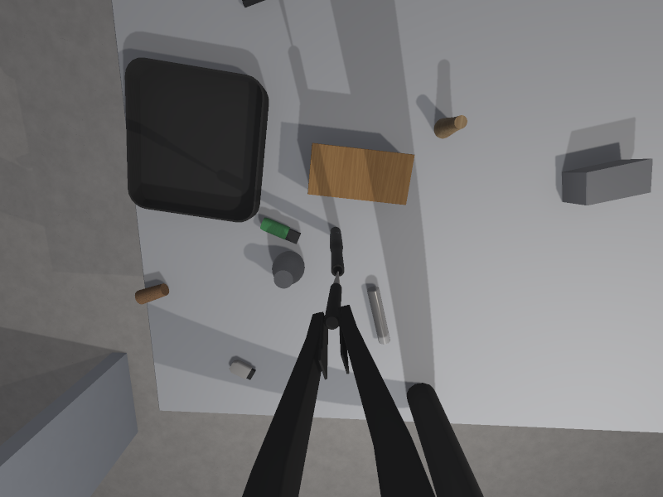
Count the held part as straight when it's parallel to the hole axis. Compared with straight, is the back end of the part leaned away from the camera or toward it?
Toward the camera

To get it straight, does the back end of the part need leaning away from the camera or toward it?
Away from the camera

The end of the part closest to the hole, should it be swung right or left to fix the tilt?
It should be swung left.

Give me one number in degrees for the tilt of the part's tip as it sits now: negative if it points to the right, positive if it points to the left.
-2°
